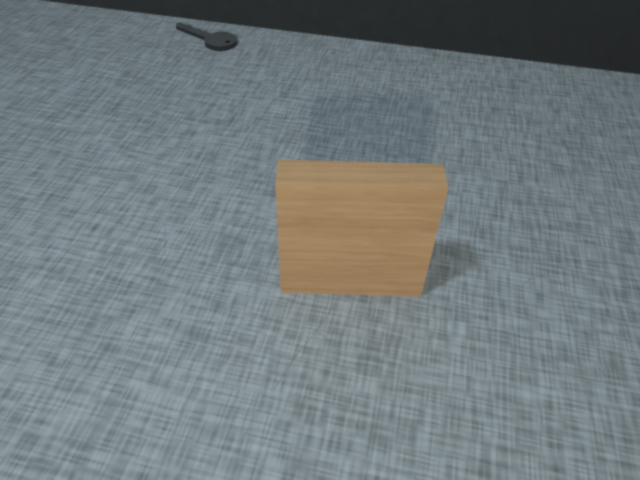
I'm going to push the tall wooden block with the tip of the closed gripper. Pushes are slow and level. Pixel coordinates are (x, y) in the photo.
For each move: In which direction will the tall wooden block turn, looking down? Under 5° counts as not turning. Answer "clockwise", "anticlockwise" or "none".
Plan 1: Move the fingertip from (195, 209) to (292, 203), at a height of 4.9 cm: none
